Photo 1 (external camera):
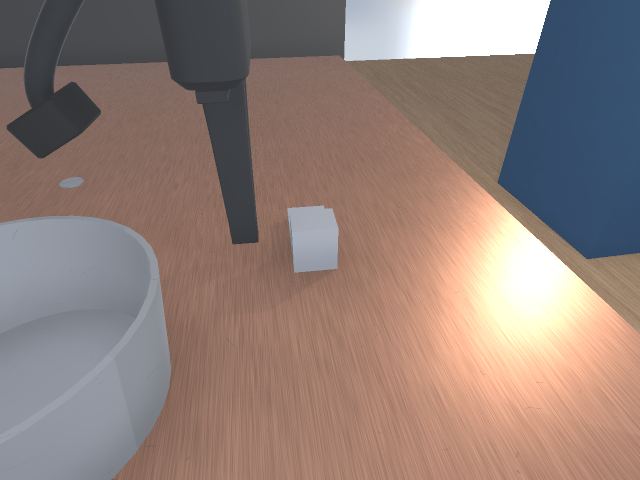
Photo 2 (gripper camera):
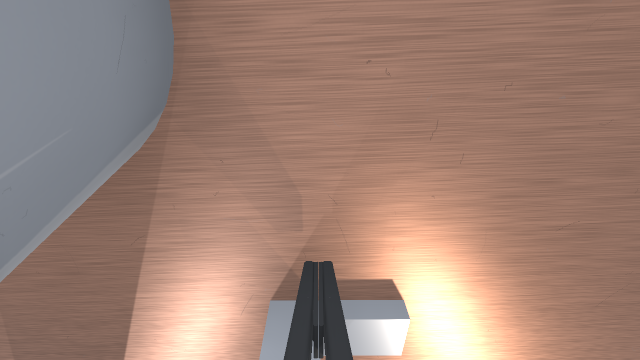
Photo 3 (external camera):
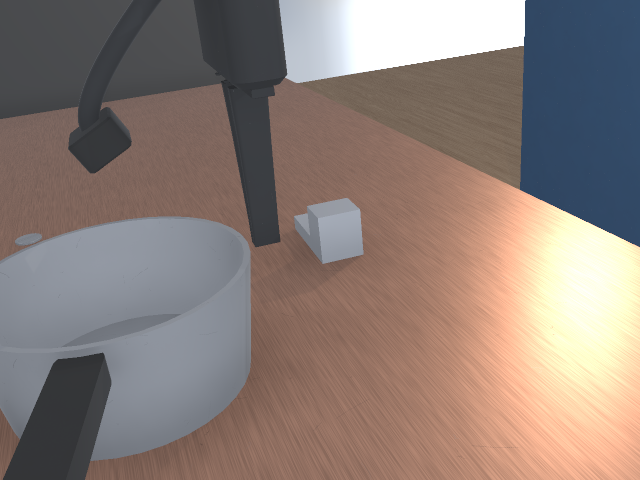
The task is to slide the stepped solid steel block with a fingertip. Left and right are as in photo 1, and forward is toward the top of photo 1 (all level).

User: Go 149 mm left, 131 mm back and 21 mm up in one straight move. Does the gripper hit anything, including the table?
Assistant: Yes
